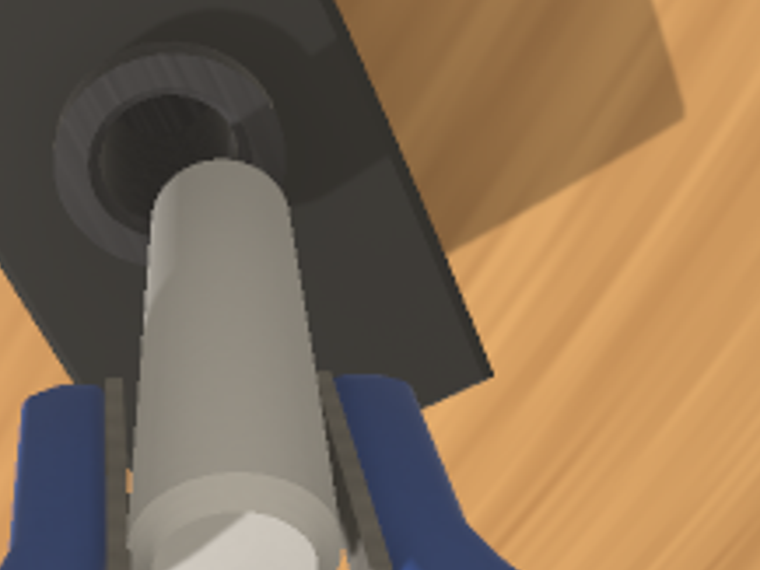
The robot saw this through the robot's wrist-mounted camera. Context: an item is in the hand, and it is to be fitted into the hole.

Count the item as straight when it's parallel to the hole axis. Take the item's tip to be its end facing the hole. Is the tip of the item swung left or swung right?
It's swung right.
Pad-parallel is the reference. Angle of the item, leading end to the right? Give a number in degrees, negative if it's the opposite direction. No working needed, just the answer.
4
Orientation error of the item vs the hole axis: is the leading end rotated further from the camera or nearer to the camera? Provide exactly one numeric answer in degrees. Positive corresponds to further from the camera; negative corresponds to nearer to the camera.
1
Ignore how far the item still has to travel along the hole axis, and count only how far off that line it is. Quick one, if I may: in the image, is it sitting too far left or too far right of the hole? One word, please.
right
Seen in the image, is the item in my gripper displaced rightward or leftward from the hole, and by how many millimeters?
Rightward, 3.8 mm
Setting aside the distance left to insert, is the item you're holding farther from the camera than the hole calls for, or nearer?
Farther
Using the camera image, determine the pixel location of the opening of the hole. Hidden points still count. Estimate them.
(170, 164)
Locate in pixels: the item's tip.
(220, 215)
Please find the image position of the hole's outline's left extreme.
(101, 177)
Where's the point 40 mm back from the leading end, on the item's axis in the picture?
(231, 475)
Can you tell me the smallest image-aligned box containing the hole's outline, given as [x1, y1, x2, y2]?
[100, 99, 240, 227]
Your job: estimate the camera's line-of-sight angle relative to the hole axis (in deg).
24 degrees
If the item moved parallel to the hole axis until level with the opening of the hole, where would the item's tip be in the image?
(219, 210)
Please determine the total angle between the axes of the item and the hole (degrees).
4 degrees
